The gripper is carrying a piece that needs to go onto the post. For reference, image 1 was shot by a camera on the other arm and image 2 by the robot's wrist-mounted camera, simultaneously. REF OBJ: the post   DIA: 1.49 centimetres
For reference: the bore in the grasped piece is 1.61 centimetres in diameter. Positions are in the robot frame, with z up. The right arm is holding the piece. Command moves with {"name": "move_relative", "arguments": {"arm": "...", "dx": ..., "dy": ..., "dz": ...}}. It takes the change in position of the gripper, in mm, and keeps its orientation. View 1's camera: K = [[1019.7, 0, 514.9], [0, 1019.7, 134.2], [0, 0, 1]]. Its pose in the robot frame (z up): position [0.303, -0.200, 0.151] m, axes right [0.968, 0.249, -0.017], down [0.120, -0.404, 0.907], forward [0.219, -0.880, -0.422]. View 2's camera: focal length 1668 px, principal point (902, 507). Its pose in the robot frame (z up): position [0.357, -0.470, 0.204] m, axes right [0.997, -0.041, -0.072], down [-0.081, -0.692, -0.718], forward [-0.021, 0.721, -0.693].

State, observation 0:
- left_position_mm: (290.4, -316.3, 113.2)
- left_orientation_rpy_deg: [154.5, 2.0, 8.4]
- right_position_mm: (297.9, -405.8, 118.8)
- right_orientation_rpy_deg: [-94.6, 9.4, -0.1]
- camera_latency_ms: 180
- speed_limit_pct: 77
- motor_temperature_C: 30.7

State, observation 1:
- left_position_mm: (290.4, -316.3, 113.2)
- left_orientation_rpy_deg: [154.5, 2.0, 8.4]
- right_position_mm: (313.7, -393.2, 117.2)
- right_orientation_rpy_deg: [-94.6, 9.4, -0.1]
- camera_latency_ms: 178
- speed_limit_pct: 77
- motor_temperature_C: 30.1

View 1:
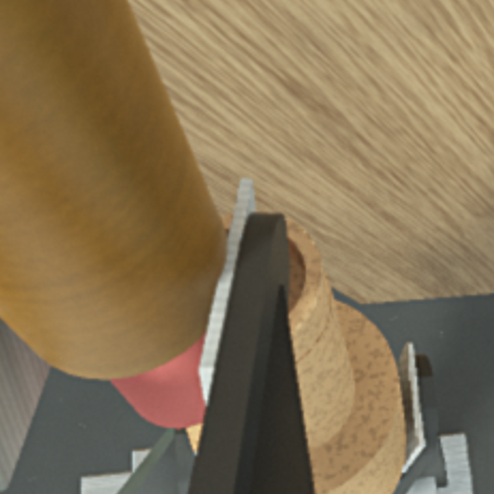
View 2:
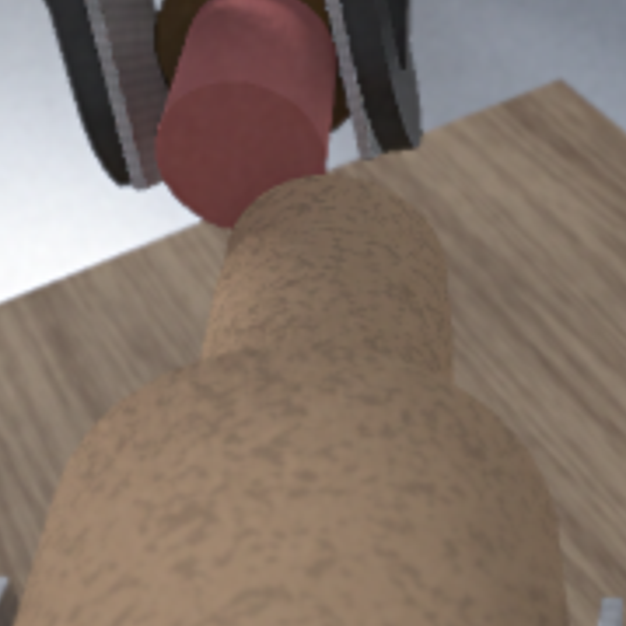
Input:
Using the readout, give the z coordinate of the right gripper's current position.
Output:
117.2
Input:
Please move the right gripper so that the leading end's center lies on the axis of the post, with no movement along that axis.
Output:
{"name": "move_relative", "arguments": {"arm": "right", "dx": -5.3, "dy": 0.5, "dz": 12.6}}
